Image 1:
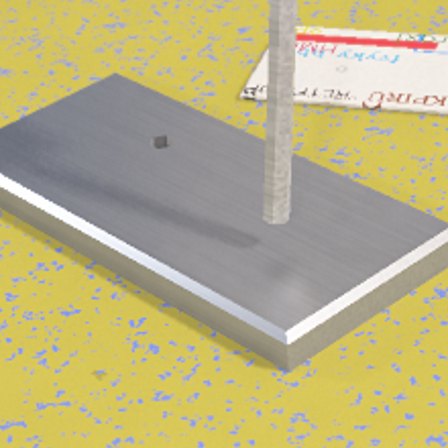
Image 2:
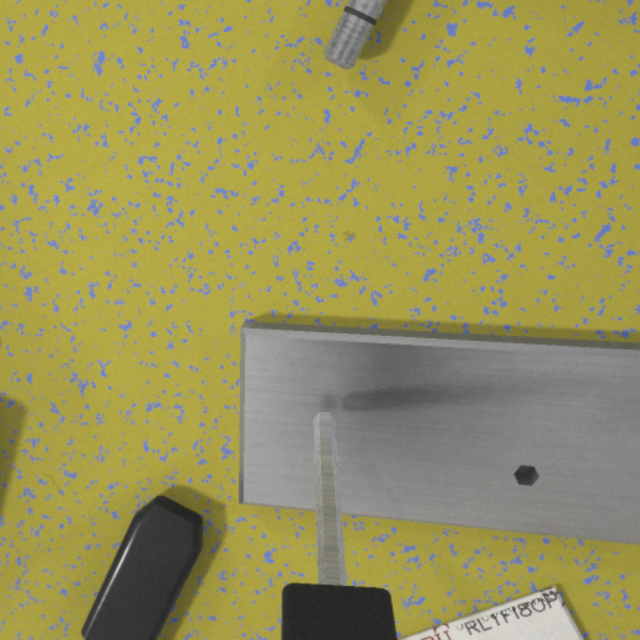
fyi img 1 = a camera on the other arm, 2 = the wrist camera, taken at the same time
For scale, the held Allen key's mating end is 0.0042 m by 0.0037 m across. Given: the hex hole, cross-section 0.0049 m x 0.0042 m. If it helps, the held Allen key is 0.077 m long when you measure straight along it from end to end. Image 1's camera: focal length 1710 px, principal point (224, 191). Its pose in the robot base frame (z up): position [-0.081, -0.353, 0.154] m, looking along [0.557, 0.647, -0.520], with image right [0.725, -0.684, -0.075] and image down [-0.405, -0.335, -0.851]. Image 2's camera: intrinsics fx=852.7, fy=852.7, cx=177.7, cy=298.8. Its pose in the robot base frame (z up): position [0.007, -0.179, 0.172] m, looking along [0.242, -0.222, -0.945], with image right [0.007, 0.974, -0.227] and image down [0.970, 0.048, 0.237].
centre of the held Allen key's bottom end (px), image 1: (276, 220)
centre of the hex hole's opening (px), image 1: (162, 141)
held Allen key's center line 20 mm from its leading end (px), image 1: (280, 96)
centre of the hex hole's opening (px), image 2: (526, 475)
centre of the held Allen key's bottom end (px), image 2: (324, 419)
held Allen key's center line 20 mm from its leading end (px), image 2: (327, 483)
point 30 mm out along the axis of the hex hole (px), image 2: (555, 554)
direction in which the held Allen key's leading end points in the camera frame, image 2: [0.12, -0.45, 0.88]
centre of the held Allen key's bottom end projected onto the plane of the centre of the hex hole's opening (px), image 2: (325, 410)
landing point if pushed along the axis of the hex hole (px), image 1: (278, 247)
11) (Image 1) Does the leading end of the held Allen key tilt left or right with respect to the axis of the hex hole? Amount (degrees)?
6.1° left
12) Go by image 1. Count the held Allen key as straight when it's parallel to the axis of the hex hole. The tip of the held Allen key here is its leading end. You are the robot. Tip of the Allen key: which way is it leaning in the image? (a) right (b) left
b
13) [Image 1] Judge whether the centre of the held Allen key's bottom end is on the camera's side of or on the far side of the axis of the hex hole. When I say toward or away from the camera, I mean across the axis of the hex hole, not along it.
camera's side
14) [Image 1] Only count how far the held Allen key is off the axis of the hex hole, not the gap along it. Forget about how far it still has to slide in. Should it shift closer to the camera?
No
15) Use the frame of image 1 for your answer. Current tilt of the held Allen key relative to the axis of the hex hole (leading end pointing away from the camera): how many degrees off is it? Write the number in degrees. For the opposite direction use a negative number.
-12.8
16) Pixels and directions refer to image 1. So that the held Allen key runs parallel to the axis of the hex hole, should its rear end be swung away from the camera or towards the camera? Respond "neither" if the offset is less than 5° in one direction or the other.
towards
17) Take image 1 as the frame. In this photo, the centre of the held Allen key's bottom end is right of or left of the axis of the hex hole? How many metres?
0.0176 m right
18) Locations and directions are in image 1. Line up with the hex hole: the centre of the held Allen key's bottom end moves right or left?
left
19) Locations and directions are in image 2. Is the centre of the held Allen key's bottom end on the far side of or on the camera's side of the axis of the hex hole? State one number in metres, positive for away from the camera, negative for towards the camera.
-0.0168
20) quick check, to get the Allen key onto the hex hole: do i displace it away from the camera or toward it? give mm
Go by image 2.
away from the camera, 16.8 mm
